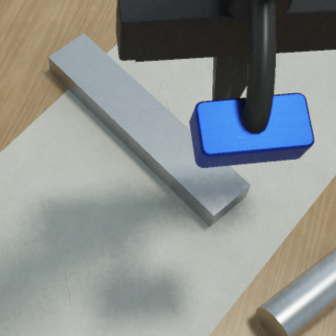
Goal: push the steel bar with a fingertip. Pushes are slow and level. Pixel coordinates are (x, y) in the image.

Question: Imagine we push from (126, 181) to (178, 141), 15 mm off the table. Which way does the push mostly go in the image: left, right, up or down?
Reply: right

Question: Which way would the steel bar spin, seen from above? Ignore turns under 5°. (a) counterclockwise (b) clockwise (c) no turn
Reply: a
